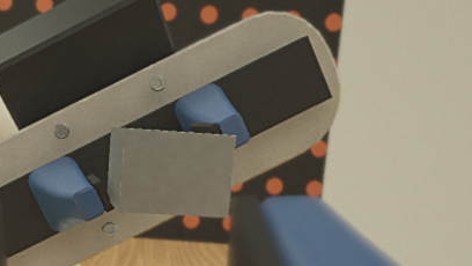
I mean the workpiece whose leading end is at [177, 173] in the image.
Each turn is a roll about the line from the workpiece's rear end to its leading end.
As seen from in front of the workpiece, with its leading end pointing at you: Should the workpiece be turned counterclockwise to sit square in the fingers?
Yes
